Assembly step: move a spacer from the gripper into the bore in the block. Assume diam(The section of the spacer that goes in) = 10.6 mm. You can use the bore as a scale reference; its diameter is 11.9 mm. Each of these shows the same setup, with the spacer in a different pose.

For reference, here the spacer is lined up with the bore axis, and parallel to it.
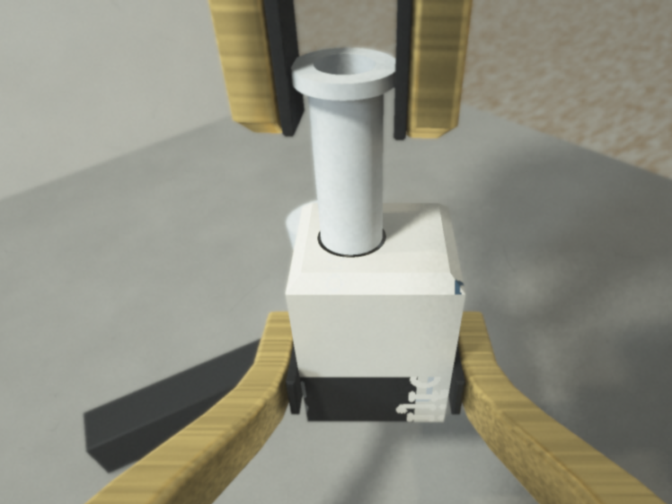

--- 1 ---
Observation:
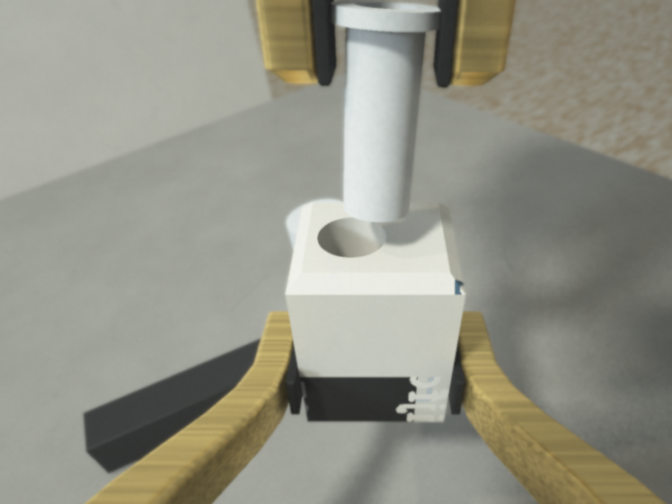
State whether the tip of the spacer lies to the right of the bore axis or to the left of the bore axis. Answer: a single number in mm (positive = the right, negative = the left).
+4.2
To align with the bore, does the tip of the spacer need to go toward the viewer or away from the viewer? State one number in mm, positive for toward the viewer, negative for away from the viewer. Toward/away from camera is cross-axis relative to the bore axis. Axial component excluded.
-1.5
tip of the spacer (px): [376, 207]
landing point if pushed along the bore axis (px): [376, 241]
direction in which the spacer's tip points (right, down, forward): [-0.05, 0.80, 0.60]
